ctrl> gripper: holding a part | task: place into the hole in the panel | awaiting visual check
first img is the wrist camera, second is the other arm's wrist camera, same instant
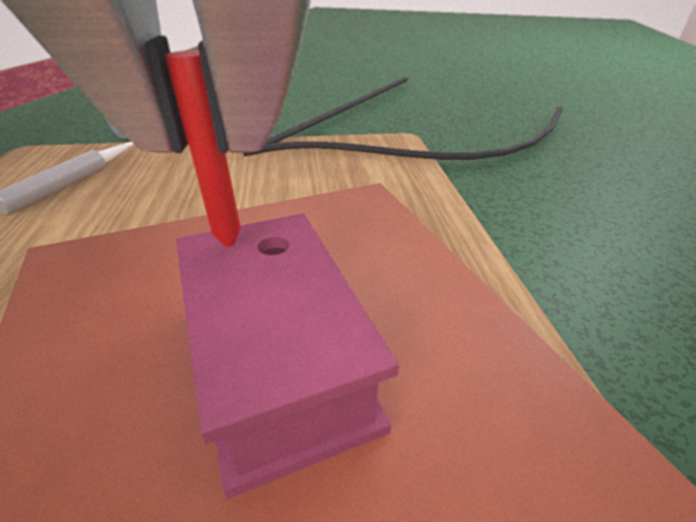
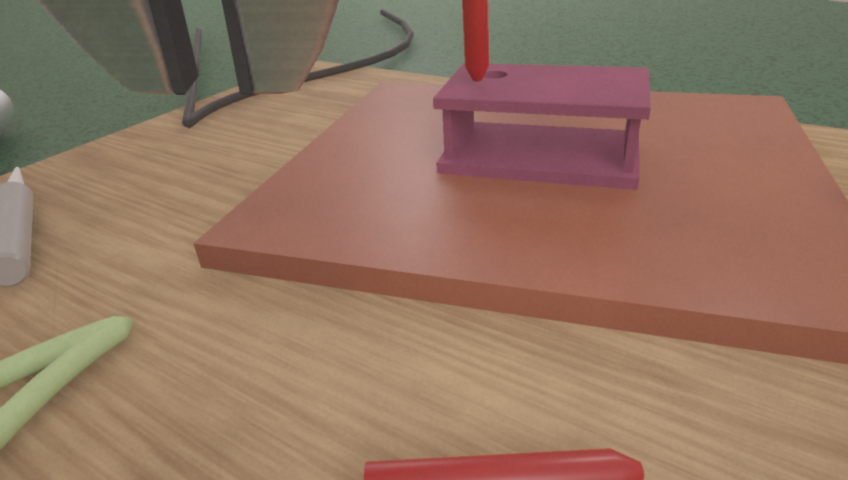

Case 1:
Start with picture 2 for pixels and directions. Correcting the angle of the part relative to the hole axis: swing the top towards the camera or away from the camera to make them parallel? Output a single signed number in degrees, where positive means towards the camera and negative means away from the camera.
-1
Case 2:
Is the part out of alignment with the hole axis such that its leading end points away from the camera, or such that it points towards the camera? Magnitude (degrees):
Away, 1 degree
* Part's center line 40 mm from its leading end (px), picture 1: (196, 100)
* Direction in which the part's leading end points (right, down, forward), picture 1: [0.01, 0.80, 0.59]
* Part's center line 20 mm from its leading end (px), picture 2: (475, 18)
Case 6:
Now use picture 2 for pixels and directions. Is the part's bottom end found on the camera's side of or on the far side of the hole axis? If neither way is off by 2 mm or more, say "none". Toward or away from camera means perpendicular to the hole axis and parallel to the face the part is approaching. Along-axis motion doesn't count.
Camera's side
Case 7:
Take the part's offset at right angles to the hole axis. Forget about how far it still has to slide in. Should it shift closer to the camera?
No
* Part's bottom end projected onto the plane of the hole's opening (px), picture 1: (230, 248)
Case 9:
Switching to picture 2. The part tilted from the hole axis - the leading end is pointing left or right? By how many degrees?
Right, 1 degree
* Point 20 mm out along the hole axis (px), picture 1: (265, 184)
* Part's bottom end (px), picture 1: (229, 243)
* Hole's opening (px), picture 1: (273, 245)
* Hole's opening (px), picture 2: (494, 74)
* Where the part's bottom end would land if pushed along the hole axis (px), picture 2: (477, 84)
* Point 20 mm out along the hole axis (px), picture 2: (494, 15)
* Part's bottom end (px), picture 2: (477, 80)
